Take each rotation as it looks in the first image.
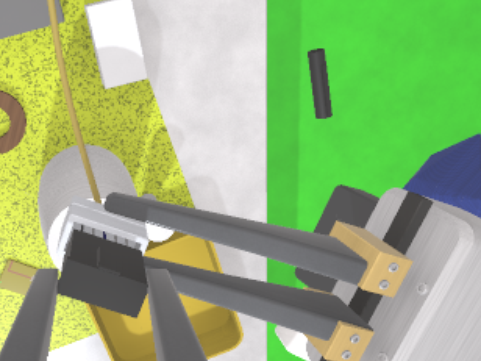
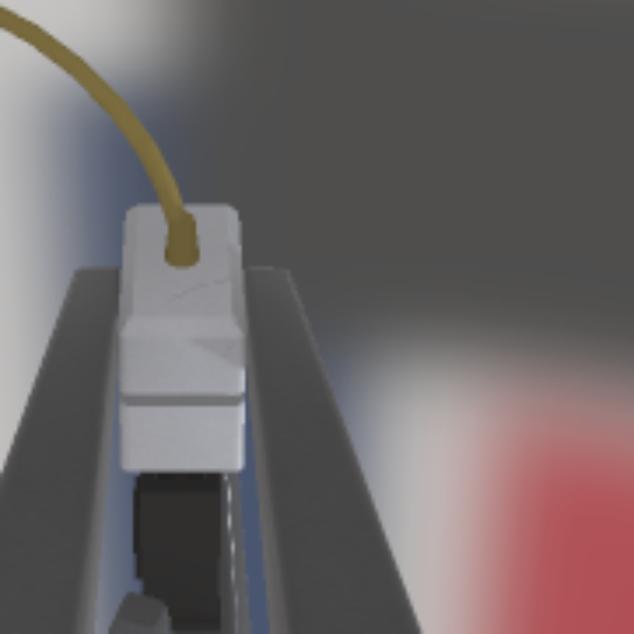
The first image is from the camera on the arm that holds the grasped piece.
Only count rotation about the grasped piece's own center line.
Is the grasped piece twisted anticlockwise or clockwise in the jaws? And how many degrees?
19 deg clockwise

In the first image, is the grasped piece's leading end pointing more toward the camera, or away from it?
away

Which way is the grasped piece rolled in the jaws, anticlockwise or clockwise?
clockwise
